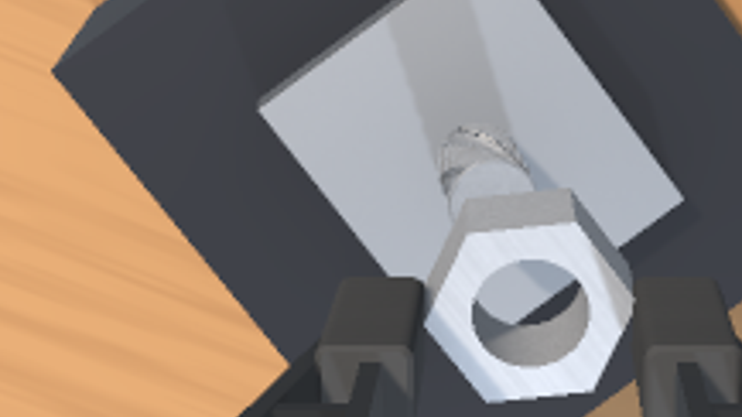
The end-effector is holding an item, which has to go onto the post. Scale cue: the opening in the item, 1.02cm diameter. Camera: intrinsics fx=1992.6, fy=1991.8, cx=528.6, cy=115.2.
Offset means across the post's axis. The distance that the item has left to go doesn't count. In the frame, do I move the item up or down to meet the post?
down
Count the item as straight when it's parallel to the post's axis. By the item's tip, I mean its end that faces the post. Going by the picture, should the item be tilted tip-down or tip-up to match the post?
tip-down
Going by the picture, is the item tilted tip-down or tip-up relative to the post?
tip-up
